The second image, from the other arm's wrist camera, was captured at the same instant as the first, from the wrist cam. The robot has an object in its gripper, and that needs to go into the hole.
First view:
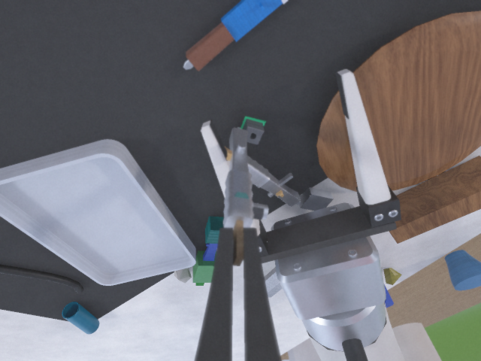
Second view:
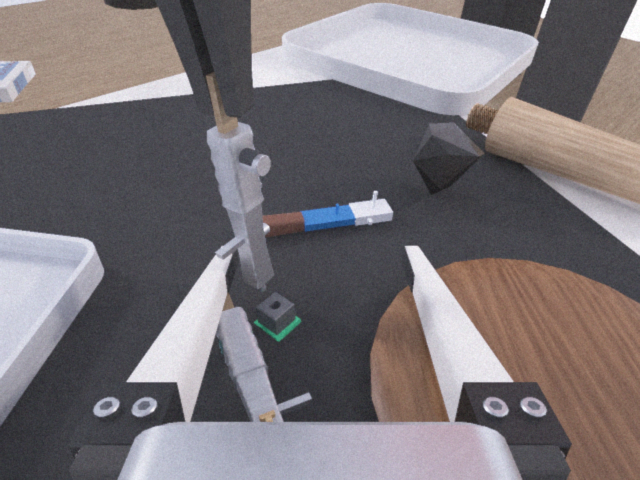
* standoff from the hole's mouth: 1 mm
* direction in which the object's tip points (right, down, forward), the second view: [0.06, 0.78, 0.62]

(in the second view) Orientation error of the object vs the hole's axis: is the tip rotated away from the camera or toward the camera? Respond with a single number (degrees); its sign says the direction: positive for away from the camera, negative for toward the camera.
0
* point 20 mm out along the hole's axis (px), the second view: [270, 264]
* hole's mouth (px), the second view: [275, 305]
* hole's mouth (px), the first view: [252, 136]
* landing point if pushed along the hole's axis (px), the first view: [238, 129]
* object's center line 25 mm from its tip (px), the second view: [250, 237]

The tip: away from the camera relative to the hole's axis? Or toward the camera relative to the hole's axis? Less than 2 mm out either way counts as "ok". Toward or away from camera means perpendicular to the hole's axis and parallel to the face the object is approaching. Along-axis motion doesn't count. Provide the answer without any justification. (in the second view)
away

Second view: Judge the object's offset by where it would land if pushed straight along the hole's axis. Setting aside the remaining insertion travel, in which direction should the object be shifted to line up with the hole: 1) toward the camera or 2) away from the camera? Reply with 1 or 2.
1
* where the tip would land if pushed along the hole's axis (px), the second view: [261, 290]
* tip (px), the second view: [260, 288]
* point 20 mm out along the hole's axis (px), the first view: [255, 158]

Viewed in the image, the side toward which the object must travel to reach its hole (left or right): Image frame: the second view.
Right

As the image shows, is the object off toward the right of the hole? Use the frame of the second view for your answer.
No
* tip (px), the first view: [238, 129]
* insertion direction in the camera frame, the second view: [0.02, 0.78, 0.63]

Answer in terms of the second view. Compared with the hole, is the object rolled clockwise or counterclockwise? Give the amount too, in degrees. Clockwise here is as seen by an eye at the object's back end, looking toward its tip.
Can't tell exactly from this view: somewhere between 1° clockwise and 31° counterclockwise. A closer look or another angle would help.

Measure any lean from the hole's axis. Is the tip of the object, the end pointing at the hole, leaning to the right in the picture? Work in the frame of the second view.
Yes

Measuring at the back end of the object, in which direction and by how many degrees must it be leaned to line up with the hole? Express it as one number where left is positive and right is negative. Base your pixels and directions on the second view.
-2°
